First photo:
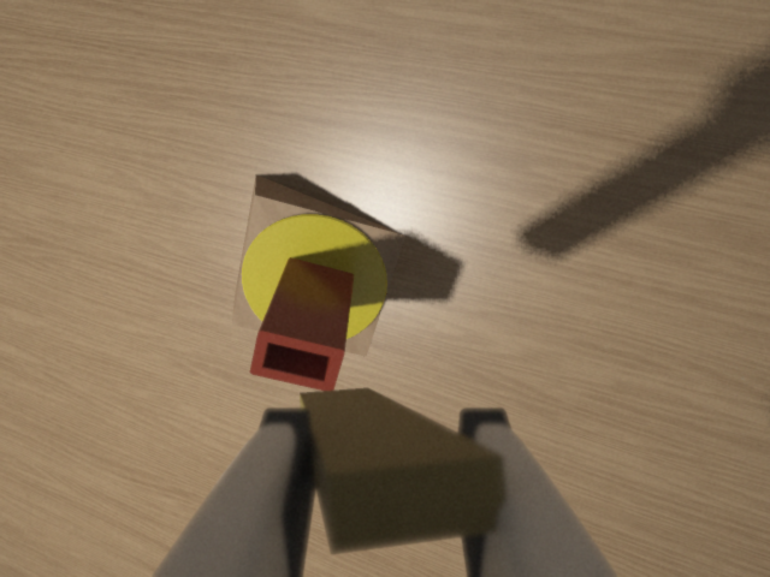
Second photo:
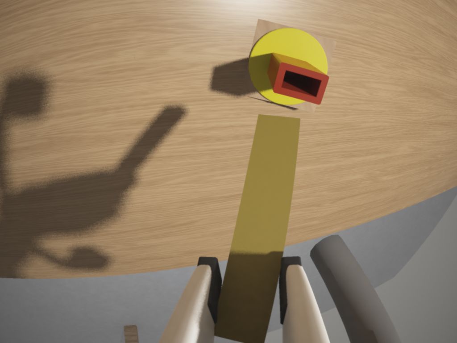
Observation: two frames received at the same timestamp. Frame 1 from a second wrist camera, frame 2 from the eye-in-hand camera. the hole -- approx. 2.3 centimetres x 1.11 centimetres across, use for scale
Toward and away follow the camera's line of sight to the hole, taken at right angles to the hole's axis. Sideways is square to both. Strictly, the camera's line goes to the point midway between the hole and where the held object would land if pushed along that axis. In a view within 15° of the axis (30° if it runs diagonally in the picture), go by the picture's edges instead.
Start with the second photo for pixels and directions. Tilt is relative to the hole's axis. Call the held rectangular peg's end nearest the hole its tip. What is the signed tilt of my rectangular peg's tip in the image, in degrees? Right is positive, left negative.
24.5°
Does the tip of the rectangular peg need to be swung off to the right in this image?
No.
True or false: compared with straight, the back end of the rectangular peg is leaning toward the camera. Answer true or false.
false
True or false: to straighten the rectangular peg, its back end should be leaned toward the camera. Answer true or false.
true
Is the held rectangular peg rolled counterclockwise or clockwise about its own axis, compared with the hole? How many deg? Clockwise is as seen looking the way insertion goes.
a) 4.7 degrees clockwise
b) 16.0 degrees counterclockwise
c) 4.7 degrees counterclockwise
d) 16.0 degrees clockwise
b
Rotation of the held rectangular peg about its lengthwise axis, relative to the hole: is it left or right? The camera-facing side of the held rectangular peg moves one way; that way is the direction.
Left
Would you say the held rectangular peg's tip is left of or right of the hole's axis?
Left
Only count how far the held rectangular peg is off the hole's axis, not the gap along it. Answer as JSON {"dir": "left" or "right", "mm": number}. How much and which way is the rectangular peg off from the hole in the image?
{"dir": "left", "mm": 20.2}
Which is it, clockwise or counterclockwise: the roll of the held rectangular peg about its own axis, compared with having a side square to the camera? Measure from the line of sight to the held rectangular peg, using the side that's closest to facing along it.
Counterclockwise
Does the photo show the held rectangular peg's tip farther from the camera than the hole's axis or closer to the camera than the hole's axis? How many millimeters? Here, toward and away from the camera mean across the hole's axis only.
1.4 mm farther
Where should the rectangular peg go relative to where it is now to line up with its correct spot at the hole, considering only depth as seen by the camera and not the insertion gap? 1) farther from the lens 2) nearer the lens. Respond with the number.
2
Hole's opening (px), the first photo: [296, 362]
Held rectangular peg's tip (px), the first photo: [334, 404]
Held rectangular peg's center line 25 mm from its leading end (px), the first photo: [344, 415]
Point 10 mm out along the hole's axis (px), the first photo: [292, 379]
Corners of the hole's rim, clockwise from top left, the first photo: [268, 342], [331, 357], [324, 381], [262, 367]
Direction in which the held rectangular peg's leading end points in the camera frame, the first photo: [-0.19, 0.11, 0.98]
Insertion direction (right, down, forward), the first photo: [0.00, -0.46, 0.89]
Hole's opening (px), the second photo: [301, 83]
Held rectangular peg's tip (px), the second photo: [279, 121]
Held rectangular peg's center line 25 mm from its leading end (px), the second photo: [272, 167]
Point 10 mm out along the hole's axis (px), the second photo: [304, 87]
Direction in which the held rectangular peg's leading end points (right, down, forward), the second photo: [0.21, -0.90, 0.38]
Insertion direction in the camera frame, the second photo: [0.08, -0.53, 0.84]
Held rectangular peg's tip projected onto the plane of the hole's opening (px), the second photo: [273, 100]
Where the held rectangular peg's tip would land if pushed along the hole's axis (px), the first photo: [343, 338]
